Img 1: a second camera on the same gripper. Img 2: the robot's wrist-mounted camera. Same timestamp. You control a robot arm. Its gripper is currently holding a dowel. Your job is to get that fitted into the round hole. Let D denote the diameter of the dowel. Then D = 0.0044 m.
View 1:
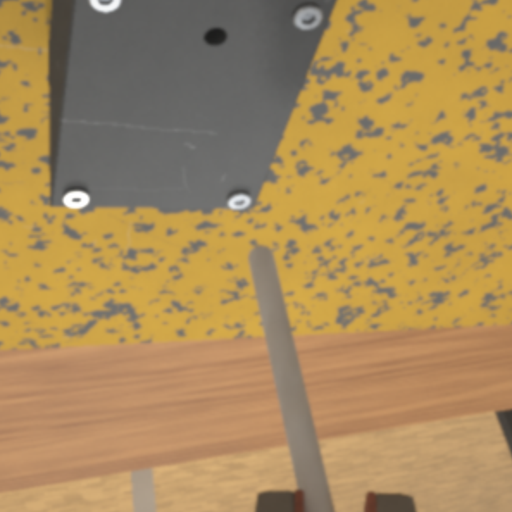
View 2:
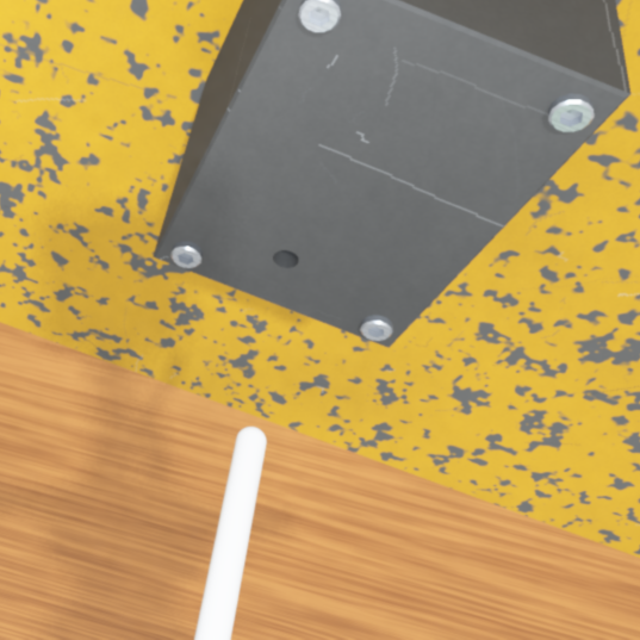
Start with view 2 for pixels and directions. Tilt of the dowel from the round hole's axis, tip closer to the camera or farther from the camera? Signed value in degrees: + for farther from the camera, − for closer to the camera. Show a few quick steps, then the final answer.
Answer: If it were straight, the dowel would be seen about 57° from end-on
It's seen about 55° from end-on
Its back end leans 57 - 55 = 2° closer to the camera, so its tip points farther from the camera
Answer: 2
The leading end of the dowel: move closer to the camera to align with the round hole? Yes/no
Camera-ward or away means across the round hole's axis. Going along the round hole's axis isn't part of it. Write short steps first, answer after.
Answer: View 2: tip at [253, 429], round hole at [285, 259]
View 1: tip at [258, 247], round hole at [215, 36]
Let g be the gap along the axis, d the offset away from view 2's camera, and s the offset to the right in view 2
s ≈ -0.3 mm
In view 2 it looks 25.6 mm out along the axis: 0.73 g + 0.68 d = 25.6
In view 1 it looks 36.3 mm out along the axis: 0.66 g - 0.75 d - 0.06 s = 36.3
Solving: g = 44.0 mm, d = -9.6 mm
Answer: No
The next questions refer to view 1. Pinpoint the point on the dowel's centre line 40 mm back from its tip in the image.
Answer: [313, 489]
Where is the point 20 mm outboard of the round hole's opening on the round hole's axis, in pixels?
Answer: [231, 108]
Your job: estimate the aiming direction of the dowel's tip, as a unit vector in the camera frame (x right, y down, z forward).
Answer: [-0.20, -0.77, 0.61]
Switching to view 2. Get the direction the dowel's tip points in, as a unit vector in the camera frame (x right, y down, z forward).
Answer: [0.26, -0.70, 0.66]
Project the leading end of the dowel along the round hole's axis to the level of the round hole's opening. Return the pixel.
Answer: [290, 222]
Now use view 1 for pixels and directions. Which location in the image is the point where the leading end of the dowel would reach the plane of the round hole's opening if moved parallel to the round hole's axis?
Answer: [220, 72]
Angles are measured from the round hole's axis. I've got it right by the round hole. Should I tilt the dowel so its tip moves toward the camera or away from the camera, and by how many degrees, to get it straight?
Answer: Tip away from the camera, 3°
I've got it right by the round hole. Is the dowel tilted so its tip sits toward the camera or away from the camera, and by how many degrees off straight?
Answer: Tip toward the camera, 3°
